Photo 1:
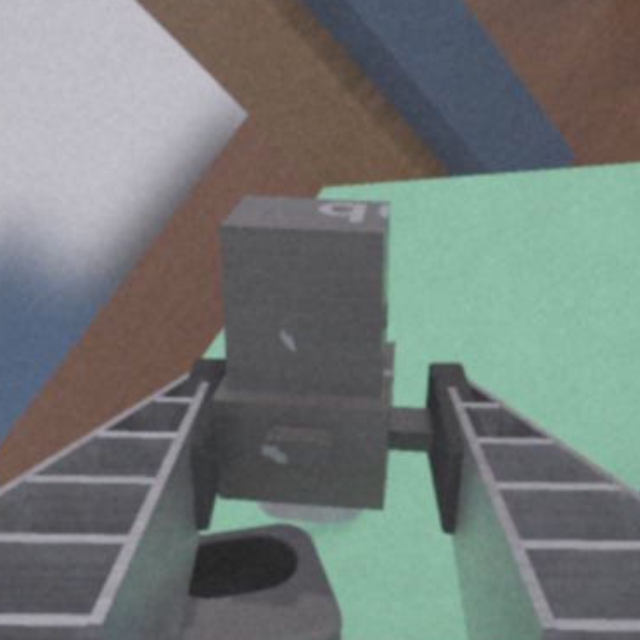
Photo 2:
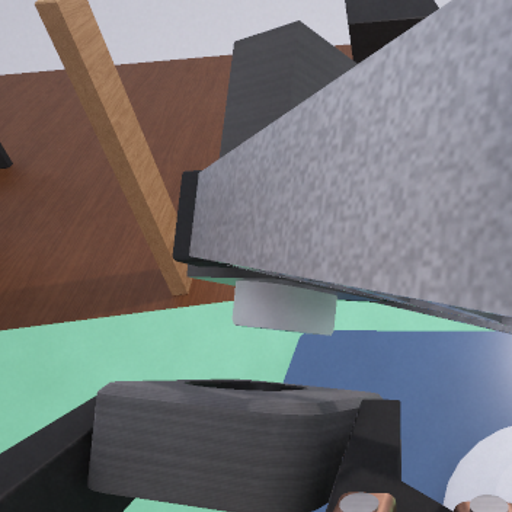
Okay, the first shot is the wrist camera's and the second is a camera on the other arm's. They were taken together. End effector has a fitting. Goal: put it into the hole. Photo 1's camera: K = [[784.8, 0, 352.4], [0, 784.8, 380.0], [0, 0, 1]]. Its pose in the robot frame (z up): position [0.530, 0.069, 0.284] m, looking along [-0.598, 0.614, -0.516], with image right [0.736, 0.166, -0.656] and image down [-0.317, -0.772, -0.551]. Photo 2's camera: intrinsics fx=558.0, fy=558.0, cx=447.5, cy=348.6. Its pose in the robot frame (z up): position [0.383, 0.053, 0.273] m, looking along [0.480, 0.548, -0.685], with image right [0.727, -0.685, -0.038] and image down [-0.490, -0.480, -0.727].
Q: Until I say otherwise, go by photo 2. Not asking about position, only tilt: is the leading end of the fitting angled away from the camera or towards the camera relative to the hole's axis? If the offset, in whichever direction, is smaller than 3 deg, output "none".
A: none
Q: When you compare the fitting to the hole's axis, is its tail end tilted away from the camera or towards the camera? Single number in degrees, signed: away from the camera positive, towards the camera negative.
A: -1
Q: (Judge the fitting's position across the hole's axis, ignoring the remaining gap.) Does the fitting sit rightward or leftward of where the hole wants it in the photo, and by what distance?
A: Rightward, 6 mm
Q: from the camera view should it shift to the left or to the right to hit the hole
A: to the left
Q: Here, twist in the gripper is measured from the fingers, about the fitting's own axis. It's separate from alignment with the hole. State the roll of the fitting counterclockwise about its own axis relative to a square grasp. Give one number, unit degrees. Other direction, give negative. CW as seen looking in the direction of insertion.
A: -6
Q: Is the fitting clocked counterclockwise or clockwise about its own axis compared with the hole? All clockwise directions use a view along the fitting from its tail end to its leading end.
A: clockwise
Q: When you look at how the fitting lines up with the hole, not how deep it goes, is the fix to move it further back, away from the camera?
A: No
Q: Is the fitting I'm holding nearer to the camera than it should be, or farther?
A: It's farther than it should be.
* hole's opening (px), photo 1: (235,564)
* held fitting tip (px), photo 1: (311,499)
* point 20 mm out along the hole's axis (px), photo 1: (231,483)
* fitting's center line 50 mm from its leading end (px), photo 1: (310,271)
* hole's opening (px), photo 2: (249,385)
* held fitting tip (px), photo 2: (284,330)
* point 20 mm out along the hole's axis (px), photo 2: (260,283)
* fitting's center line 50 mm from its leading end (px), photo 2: (308,110)
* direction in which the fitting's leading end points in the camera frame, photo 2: [-0.10, 0.99, -0.01]
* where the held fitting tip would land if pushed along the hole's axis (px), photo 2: (279,382)
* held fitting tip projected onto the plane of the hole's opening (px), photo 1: (311,545)
